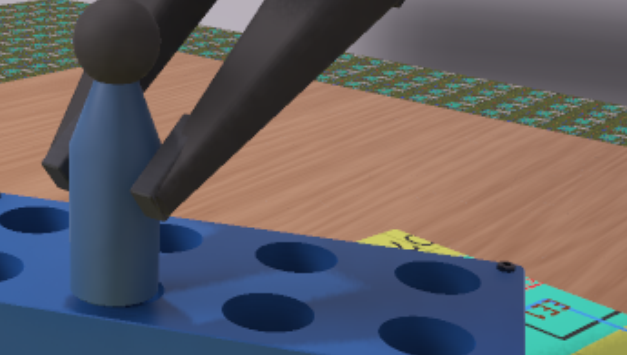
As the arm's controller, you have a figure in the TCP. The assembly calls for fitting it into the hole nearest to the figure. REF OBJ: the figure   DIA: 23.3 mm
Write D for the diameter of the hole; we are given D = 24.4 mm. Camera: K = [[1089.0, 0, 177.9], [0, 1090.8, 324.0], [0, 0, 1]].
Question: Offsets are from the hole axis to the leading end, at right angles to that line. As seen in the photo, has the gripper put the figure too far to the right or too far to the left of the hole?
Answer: It has put it too far to the left.
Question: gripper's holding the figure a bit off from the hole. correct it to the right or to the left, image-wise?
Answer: to the right
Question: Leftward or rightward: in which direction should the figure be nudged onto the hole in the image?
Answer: Rightward
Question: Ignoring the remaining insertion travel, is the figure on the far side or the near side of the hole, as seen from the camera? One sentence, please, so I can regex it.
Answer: It is on the near side.
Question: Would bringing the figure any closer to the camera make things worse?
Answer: Yes
